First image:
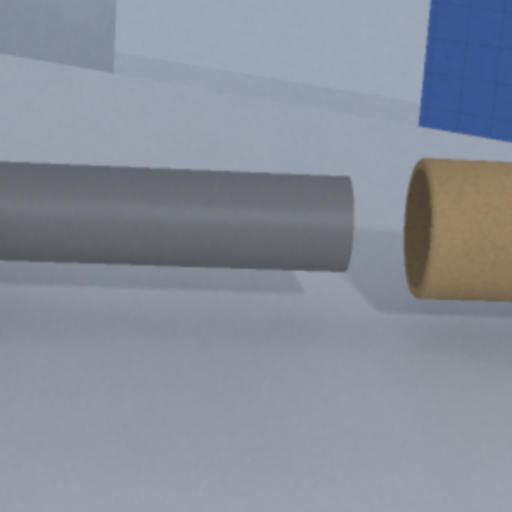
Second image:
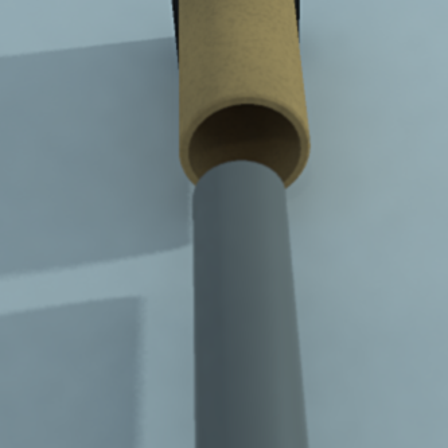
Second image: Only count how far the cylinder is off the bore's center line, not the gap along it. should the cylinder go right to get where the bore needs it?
yes
